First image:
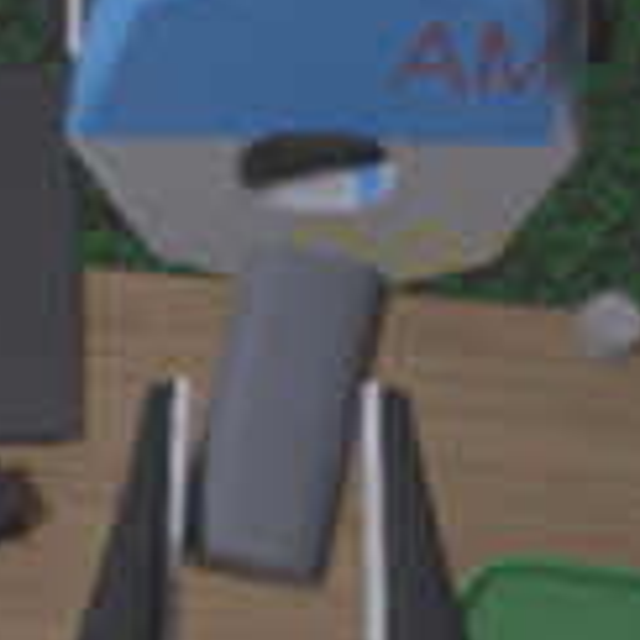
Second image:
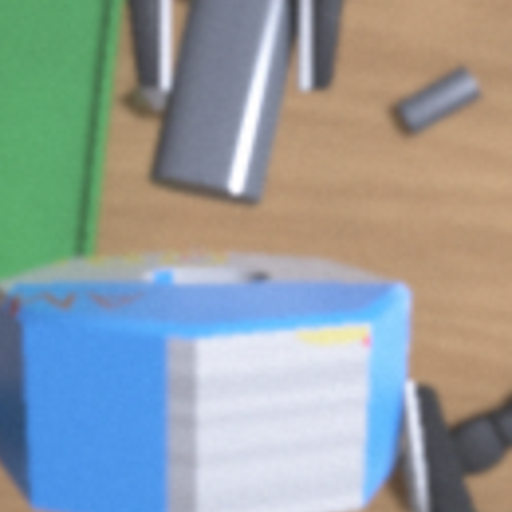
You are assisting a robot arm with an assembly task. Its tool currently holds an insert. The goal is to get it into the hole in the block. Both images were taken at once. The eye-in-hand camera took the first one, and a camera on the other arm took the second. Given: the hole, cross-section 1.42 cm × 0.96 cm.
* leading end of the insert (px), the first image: (319, 271)
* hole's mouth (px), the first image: (315, 171)
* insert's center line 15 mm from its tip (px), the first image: (280, 429)
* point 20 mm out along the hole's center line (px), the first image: (316, 347)
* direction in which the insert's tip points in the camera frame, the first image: [0.22, -0.93, 0.29]
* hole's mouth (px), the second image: (207, 275)
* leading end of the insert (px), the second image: (203, 191)
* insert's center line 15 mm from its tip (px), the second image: (231, 68)
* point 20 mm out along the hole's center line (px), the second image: (207, 96)
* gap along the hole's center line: 9 mm
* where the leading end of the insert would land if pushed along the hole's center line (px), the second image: (203, 270)
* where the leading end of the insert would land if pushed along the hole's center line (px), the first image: (318, 194)
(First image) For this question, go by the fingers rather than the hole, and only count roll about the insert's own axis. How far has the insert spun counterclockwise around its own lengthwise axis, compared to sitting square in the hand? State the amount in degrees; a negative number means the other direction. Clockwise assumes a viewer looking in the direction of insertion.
0
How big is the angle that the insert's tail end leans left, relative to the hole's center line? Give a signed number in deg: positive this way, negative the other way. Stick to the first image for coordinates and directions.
13
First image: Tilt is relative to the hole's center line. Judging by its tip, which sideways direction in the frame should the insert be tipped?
Left
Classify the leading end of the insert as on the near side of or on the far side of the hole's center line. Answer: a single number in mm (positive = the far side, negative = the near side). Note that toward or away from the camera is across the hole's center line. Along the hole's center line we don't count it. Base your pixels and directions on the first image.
3
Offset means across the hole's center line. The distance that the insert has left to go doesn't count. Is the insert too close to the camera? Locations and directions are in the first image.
No.
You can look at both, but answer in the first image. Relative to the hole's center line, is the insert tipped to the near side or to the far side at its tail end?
far side
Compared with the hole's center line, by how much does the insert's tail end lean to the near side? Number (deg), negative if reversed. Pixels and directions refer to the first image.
-16
